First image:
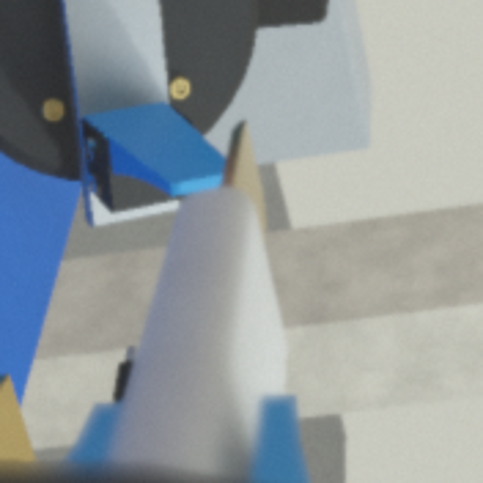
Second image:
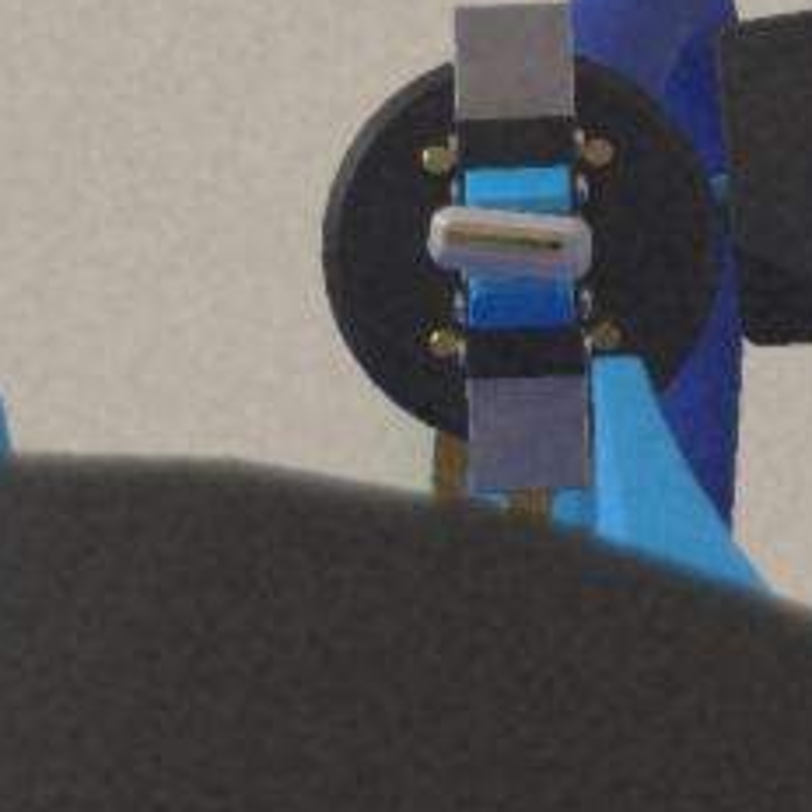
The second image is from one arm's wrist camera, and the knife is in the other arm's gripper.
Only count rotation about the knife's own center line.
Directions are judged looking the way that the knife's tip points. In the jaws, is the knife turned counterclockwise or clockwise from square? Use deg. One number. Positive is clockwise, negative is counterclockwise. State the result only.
-8

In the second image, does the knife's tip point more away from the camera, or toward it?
toward

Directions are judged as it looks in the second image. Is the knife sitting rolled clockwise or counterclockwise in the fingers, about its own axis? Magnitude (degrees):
8 degrees clockwise
